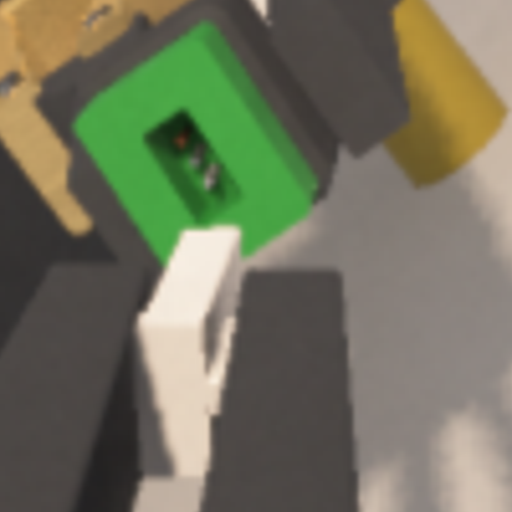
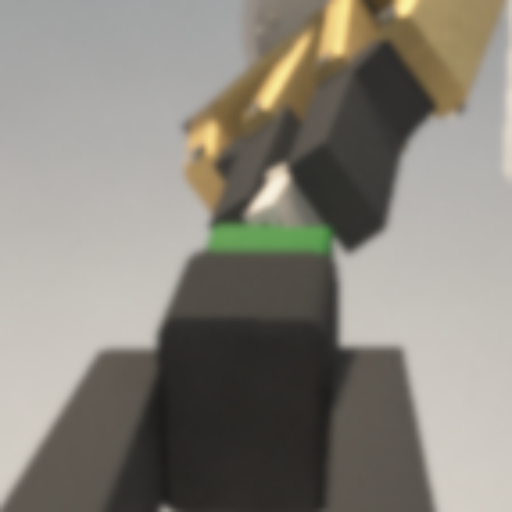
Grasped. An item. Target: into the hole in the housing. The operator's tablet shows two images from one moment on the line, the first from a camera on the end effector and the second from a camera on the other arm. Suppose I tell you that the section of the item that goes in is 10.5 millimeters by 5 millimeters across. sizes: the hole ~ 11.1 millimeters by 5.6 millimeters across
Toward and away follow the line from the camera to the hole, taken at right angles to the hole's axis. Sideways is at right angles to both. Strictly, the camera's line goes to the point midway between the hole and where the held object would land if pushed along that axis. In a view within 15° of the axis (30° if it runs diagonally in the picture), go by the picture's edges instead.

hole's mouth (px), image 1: (192,167)
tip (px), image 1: (216,286)
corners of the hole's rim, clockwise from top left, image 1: (139,136), (185,105), (245,197), (200,228)
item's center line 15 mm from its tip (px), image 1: (179,382)
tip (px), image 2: (273,240)
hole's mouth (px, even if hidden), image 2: (273,303)
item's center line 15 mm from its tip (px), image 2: (297,203)
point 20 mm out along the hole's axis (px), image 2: (292,230)
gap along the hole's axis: 27 mm
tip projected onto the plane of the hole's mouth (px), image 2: (245,340)
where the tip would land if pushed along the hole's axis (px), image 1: (252,188)
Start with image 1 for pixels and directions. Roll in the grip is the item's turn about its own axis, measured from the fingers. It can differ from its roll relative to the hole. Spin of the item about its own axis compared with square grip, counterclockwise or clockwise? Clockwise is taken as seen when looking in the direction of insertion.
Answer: counterclockwise
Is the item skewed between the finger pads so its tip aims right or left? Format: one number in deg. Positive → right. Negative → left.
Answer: 5
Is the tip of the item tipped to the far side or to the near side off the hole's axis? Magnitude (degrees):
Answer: near side, 8°
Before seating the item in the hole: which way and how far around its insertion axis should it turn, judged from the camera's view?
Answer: counterclockwise 31°
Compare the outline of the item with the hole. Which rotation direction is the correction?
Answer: Counterclockwise
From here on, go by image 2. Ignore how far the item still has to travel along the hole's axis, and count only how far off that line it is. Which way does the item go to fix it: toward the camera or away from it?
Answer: Toward the camera, 6 mm.
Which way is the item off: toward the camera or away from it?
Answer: Away from the camera, 6 mm.
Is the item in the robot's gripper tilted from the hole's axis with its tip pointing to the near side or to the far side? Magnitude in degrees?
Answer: near side, 2°
